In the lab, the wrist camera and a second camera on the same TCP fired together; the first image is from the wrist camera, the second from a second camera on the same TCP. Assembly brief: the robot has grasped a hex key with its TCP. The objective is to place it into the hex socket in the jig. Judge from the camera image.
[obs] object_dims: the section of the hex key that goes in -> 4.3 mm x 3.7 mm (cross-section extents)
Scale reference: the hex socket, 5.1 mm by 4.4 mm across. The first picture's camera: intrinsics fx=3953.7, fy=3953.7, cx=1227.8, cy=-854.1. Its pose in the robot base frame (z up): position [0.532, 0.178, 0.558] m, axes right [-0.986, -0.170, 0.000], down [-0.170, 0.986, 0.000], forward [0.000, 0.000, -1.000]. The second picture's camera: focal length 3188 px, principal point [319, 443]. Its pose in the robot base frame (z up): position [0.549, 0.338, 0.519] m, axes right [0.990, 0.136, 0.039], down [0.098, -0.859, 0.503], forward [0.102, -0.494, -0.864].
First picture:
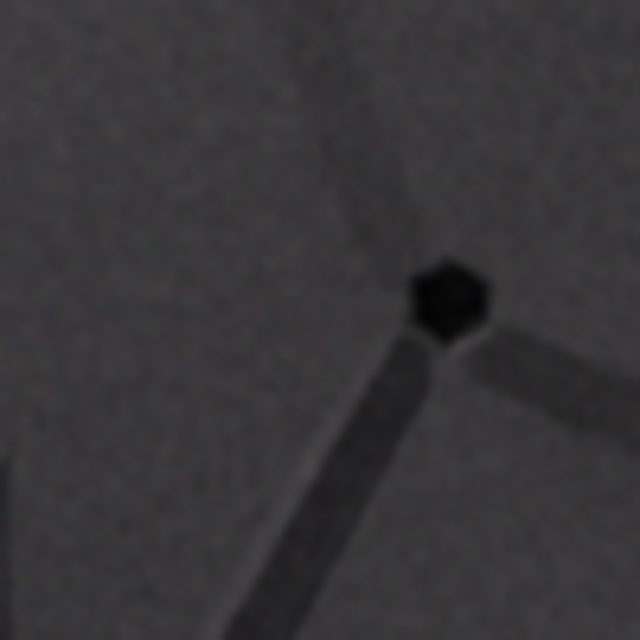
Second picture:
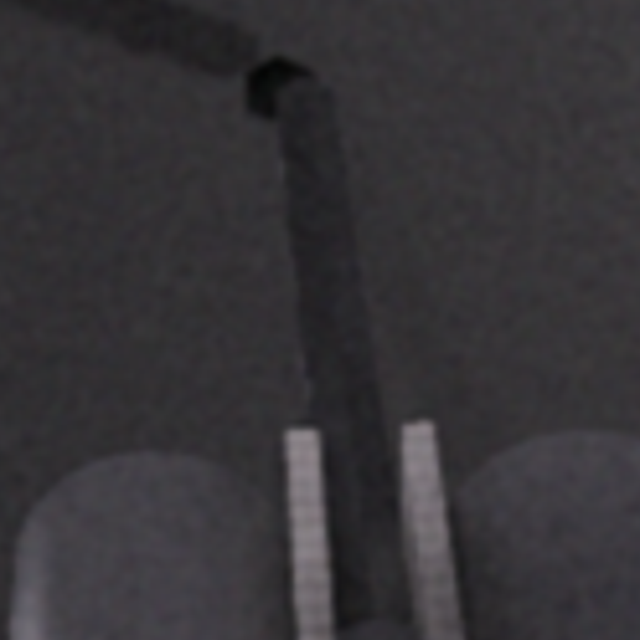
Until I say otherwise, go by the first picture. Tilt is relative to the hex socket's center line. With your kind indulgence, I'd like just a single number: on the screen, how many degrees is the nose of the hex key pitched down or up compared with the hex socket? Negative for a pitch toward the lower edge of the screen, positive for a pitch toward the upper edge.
+5°
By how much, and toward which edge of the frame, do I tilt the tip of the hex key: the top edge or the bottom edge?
5° toward the bottom edge
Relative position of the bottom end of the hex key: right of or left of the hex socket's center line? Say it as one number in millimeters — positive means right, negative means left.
-2
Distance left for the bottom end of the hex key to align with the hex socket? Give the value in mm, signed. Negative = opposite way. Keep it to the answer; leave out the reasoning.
-2
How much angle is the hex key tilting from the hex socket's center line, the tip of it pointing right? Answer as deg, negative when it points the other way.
+1
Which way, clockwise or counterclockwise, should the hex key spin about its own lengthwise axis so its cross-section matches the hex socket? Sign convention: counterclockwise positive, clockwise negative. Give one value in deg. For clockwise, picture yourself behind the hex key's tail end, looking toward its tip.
-2
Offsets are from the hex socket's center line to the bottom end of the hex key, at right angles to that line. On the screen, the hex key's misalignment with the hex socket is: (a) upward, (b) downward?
(b) downward
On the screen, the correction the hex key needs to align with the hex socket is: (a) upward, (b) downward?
(a) upward
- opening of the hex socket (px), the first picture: [449, 305]
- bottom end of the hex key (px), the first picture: [401, 364]
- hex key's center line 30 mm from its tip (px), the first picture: [269, 597]
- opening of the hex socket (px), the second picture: [277, 93]
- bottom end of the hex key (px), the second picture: [304, 105]
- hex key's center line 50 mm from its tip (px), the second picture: [347, 432]
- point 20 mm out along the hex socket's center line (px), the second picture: [286, 225]
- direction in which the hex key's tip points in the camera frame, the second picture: [-0.05, -0.43, 0.90]
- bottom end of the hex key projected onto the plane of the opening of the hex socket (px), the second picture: [301, 69]
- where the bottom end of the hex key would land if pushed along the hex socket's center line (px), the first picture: [421, 334]
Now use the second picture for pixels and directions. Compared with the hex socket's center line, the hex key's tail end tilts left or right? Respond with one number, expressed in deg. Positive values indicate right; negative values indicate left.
+1
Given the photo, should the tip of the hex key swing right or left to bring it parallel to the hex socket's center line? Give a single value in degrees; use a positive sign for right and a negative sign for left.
+1
